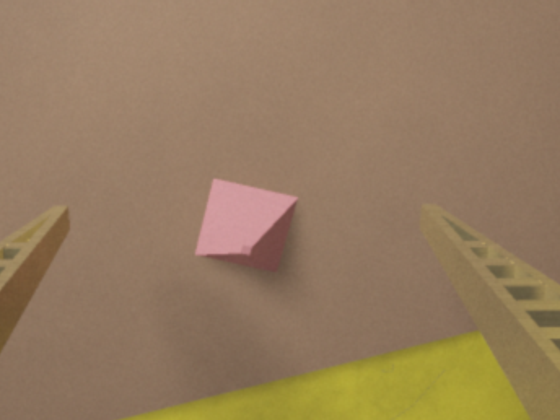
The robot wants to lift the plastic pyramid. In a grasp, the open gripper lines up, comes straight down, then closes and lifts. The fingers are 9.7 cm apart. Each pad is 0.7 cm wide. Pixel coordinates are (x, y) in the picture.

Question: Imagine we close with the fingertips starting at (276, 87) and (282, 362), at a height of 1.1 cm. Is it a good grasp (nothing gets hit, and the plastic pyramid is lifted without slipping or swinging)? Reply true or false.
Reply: false
